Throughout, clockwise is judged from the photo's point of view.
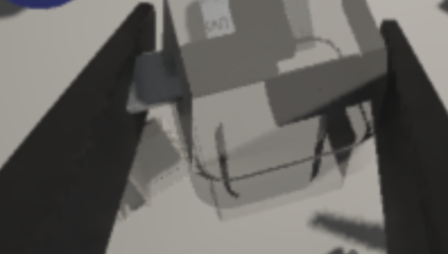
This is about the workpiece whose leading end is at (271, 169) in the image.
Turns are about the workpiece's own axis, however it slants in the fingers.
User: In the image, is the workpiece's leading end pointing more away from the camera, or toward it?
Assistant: away
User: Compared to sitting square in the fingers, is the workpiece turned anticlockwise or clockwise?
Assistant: anticlockwise
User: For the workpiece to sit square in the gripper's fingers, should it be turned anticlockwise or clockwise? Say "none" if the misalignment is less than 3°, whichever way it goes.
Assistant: clockwise
